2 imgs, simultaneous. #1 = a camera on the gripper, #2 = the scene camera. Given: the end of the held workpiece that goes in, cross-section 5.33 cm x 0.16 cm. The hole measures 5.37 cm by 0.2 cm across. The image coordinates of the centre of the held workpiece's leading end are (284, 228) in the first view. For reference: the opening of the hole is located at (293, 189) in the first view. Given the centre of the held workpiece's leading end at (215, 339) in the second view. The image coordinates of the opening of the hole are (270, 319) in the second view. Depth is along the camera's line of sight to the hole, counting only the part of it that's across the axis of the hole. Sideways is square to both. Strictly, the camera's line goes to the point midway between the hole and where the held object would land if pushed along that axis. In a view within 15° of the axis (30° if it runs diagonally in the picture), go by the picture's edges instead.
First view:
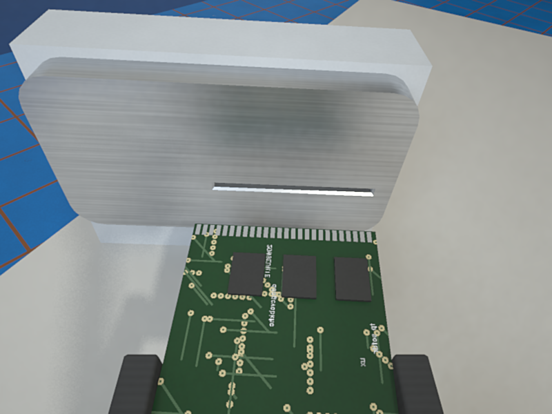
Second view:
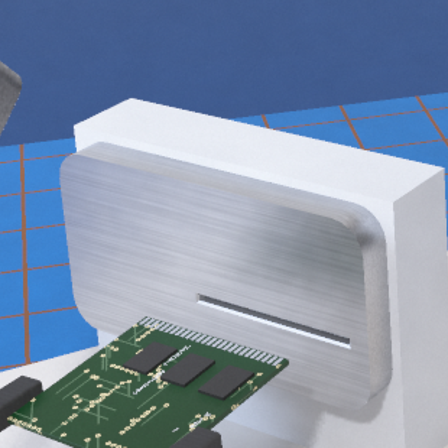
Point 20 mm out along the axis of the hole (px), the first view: (295, 235)
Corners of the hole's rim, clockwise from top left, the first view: (214, 184), (372, 190), (370, 194), (215, 188)
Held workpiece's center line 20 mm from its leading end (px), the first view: (281, 290)
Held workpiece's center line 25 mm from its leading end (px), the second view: (153, 387)
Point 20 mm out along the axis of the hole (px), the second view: (226, 351)
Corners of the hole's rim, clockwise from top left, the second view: (198, 295), (346, 339), (347, 345), (198, 301)
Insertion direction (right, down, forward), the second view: [0.55, -0.30, 0.78]
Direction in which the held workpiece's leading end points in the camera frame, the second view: [0.58, -0.39, 0.72]
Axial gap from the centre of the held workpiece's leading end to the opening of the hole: 19.7 mm
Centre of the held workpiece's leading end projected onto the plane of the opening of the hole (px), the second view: (259, 309)
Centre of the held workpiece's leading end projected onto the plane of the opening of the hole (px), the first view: (283, 183)

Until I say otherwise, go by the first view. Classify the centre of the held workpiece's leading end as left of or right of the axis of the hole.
Left

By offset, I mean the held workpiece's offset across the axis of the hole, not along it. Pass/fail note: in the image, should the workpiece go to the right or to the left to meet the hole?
To the right

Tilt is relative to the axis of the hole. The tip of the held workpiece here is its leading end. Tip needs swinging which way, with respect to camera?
Away from the camera.

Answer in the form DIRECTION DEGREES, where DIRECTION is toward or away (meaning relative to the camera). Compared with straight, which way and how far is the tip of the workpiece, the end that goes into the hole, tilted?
toward 6

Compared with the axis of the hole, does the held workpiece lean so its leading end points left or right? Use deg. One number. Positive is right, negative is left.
4

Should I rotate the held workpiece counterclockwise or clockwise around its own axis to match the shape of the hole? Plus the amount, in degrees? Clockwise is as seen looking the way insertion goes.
Clockwise, 3°

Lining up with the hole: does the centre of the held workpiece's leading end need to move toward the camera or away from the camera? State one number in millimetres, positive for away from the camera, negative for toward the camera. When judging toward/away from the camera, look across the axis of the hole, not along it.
2.9

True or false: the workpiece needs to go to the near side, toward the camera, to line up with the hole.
False

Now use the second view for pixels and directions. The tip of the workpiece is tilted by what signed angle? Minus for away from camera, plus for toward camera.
+6°

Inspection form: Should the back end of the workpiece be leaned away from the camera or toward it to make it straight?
The back end should be leaned 6° toward the camera.

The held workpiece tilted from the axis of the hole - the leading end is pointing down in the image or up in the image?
Up
